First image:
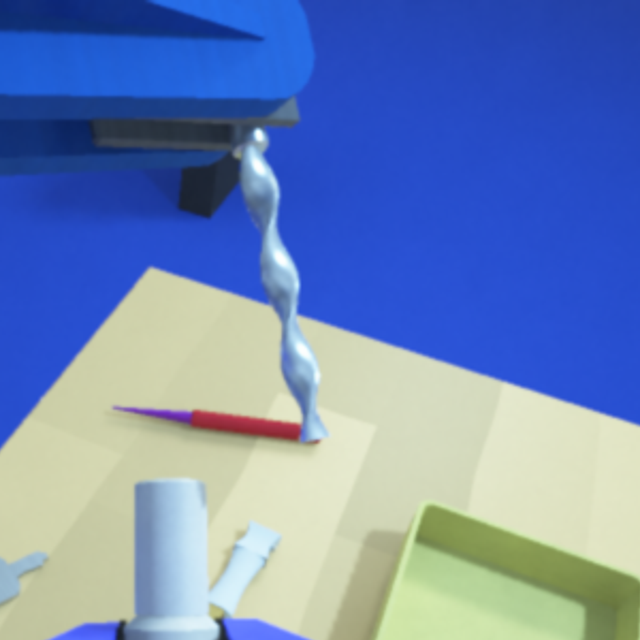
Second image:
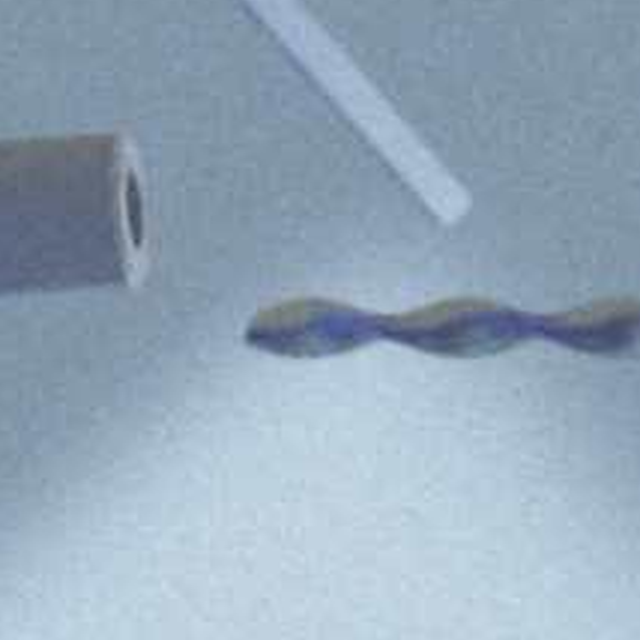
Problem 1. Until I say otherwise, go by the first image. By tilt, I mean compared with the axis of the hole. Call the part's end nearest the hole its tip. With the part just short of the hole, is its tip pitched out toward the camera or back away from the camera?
Back away from the camera
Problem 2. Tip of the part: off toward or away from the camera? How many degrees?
Away, 5°
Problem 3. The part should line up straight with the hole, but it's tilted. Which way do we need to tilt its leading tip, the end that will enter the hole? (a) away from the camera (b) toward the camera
b
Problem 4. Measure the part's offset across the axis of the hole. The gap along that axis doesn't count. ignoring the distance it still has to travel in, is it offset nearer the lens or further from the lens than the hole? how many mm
nearer the lens, 8.2 mm
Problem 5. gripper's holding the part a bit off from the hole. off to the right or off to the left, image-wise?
to the right
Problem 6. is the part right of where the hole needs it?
yes
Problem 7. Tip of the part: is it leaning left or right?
Right.
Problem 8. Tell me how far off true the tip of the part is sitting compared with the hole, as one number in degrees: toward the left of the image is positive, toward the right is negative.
-12°
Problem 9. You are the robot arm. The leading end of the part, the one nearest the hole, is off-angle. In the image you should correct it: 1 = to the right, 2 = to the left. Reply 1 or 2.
2
